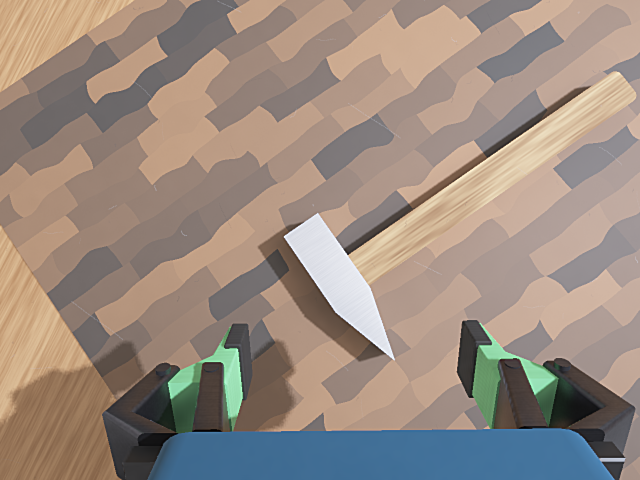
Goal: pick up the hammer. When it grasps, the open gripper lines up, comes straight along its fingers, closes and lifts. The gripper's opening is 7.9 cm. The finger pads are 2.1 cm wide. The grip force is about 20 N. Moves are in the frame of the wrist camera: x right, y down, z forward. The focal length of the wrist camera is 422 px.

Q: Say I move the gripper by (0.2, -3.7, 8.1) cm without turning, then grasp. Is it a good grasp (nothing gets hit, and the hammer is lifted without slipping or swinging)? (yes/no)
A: no

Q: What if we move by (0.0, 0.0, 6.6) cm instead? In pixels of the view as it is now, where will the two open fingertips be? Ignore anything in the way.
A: (270, 318) and (418, 316)

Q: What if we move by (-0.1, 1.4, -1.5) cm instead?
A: (241, 401) and (471, 399)

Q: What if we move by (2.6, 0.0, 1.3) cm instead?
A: (319, 341) and (512, 339)

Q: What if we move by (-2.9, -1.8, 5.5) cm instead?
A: (211, 286) and (366, 283)
